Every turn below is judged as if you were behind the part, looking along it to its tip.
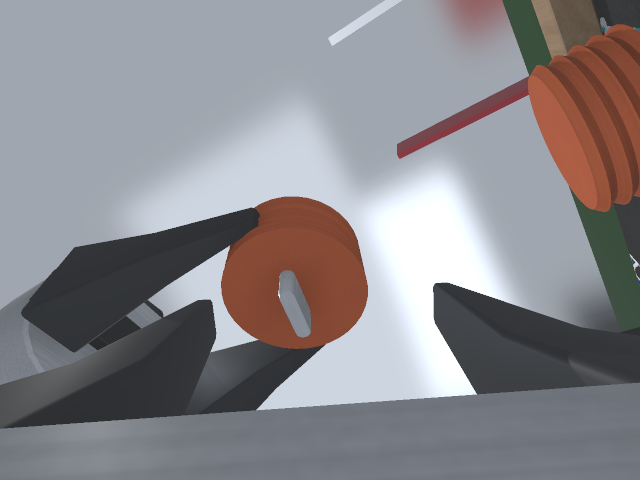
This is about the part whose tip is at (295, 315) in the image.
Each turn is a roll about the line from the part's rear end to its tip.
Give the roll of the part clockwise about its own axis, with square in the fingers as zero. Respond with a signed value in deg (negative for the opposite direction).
-14.4
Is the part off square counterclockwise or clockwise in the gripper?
Counterclockwise
